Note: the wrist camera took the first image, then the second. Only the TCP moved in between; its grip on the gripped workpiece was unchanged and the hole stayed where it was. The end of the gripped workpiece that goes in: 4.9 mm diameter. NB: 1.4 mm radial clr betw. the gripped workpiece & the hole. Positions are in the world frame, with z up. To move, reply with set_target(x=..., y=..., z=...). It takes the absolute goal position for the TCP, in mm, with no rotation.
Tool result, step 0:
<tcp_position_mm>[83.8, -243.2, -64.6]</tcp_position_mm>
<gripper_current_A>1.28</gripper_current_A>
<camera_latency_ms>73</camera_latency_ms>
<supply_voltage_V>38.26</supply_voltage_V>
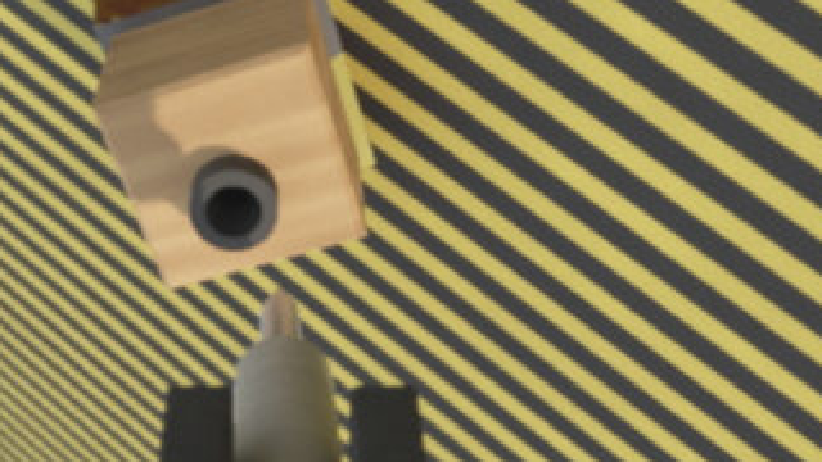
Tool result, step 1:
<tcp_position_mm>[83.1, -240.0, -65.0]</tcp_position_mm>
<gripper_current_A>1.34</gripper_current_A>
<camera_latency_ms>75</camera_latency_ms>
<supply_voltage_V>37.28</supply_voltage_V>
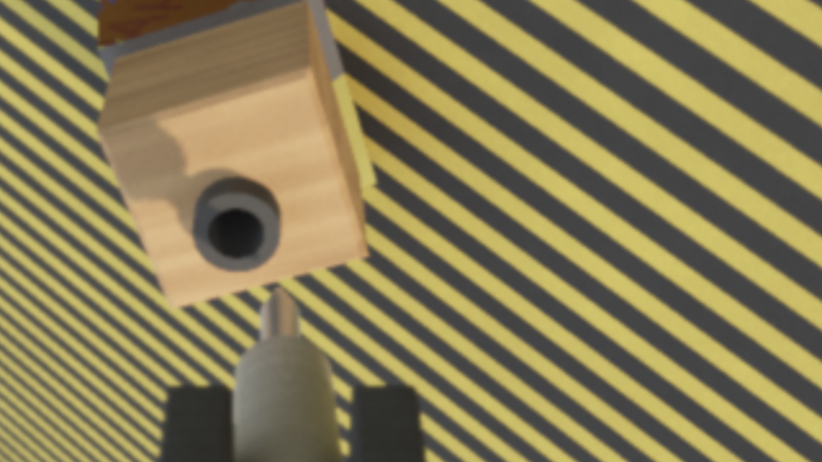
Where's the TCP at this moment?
[83.1, -240.0, -65.0]

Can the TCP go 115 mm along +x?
set_target(x=198.1, y=-240.0, z=-65.0)

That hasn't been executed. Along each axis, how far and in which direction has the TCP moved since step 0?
[-0.7, 3.2, -0.4]
